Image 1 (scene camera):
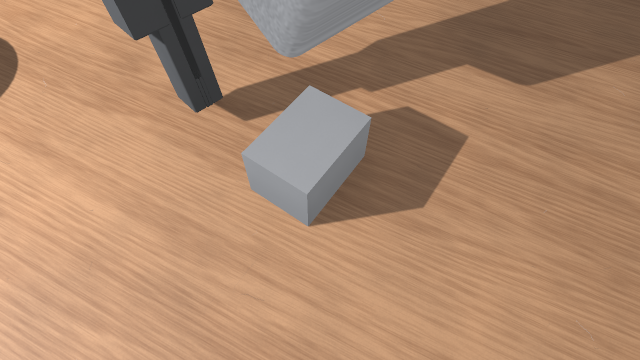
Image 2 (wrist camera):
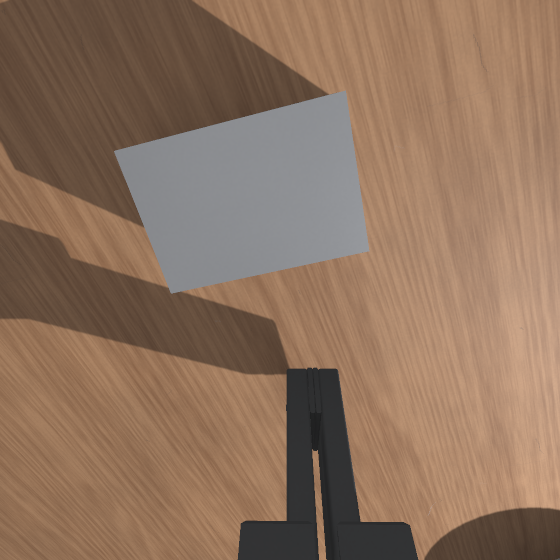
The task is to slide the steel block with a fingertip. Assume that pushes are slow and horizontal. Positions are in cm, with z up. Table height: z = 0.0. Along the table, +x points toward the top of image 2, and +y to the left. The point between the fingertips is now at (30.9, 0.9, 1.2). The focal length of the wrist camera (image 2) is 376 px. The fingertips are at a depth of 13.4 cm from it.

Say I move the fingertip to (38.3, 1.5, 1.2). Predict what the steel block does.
It slides, and turns counterclockwise by about 35° (seen from above).

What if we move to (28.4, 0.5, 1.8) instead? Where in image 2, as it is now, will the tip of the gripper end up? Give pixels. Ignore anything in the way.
(321, 451)

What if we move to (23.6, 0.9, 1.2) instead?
(305, 518)

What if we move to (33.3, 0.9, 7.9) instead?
(341, 545)
